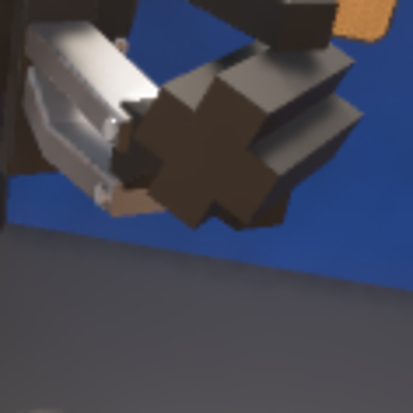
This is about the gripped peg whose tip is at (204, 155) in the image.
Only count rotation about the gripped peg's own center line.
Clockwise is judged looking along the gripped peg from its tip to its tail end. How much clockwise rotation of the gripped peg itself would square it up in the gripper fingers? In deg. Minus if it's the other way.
-20
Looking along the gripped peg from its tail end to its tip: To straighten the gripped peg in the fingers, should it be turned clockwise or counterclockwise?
clockwise
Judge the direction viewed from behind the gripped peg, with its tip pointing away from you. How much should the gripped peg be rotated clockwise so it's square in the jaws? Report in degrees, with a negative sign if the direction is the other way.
20
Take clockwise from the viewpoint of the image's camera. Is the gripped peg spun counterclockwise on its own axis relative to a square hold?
no
